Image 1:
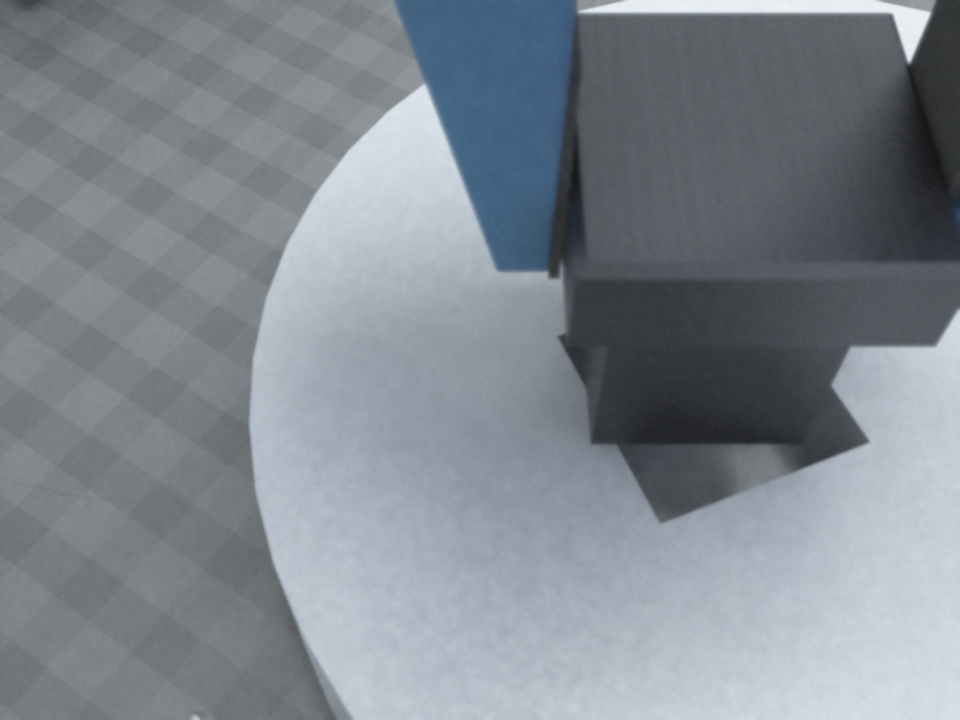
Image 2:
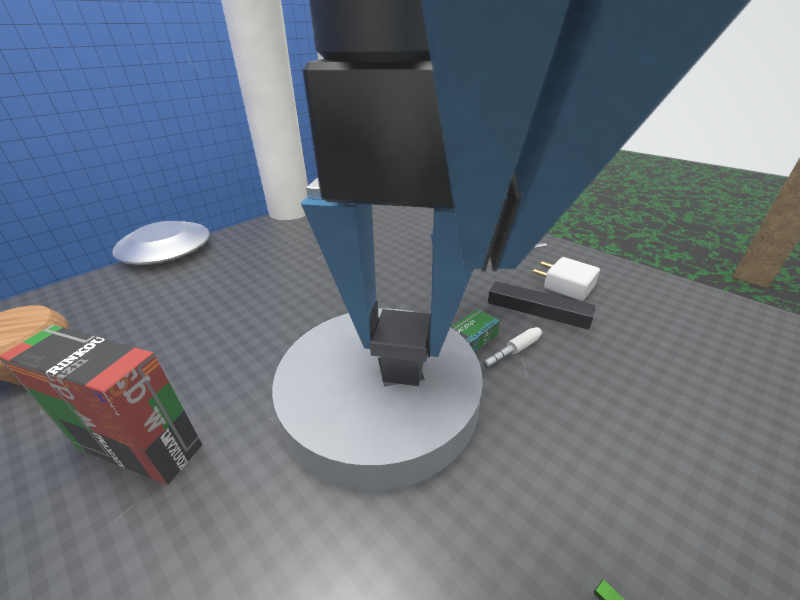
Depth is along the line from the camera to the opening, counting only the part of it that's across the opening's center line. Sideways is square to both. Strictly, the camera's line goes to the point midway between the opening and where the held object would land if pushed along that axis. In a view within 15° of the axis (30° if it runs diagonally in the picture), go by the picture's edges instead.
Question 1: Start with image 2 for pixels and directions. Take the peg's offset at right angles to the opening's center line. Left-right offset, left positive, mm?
-2.1 mm
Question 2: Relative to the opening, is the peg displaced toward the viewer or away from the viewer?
Toward the viewer
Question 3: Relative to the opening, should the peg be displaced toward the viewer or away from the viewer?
Away from the viewer
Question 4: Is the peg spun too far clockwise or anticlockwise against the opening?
clockwise
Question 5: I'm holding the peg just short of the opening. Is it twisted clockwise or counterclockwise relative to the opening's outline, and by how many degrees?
Clockwise, 22 degrees.
